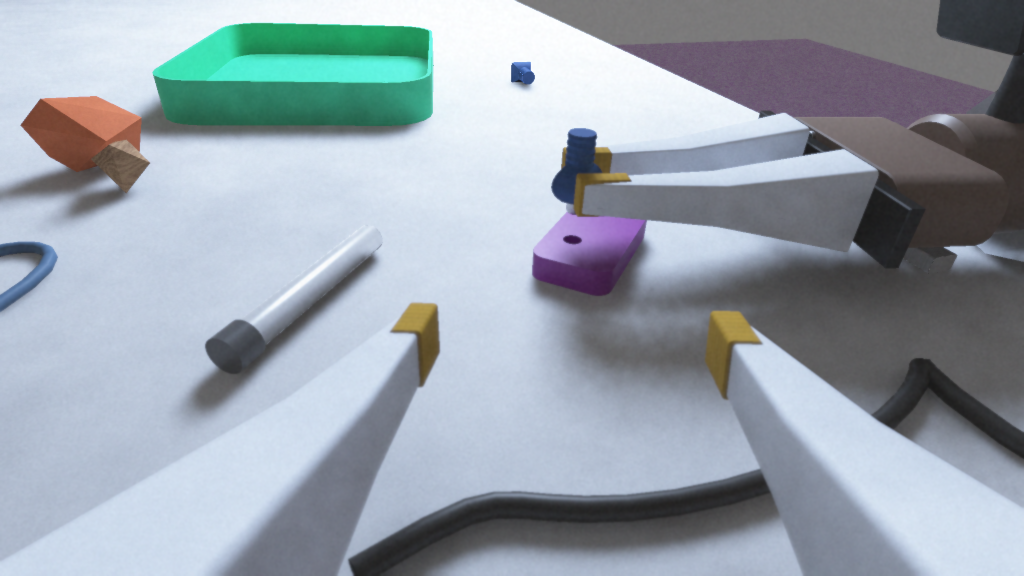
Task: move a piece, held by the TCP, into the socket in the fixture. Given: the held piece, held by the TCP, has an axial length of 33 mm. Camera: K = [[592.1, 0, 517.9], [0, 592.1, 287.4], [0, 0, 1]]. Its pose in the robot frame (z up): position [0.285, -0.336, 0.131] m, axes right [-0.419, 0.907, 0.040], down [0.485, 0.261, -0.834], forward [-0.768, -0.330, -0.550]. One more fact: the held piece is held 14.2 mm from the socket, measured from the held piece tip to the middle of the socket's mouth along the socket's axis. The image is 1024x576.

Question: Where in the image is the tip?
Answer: (574, 211)
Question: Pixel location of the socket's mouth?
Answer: (572, 239)
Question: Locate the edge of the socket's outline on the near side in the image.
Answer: (571, 244)
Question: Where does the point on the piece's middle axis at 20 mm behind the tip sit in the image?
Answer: (579, 165)
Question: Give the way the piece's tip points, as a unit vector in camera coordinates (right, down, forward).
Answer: [-0.04, 0.84, 0.54]
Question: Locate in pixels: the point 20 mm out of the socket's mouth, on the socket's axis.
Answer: (576, 196)
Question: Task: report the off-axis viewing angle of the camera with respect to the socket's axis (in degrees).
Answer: 61.7
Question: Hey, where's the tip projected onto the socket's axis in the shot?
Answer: (575, 209)
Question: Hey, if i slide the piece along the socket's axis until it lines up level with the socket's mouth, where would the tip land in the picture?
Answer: (571, 242)
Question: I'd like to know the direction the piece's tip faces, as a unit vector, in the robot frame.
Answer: [0.01, 0.00, -1.00]
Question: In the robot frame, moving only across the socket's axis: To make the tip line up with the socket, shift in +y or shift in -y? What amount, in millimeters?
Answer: 0.5 mm -y
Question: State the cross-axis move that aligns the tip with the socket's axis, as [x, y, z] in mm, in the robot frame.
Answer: [-2.4, -0.5, 0.0]
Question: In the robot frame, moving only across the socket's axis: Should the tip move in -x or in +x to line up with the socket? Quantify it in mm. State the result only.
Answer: 2.4 mm -x
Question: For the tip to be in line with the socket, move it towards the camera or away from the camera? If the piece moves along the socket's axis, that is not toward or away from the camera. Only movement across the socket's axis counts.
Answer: away
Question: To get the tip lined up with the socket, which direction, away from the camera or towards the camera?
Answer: away
